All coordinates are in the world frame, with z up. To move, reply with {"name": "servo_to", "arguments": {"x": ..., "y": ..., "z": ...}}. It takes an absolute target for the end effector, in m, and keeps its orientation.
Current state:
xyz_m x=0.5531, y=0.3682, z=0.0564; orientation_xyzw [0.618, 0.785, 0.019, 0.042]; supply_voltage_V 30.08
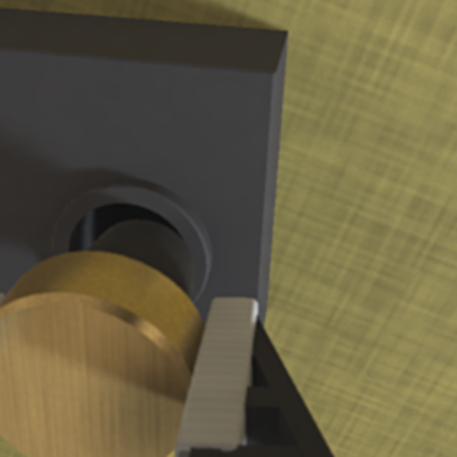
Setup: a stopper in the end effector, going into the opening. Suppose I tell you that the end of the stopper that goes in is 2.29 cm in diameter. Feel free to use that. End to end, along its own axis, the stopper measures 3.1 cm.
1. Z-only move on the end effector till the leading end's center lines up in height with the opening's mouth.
{"name": "servo_to", "arguments": {"x": 0.5531, "y": 0.3682, "z": 0.0531}}
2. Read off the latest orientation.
[0.618, 0.785, 0.019, 0.042]
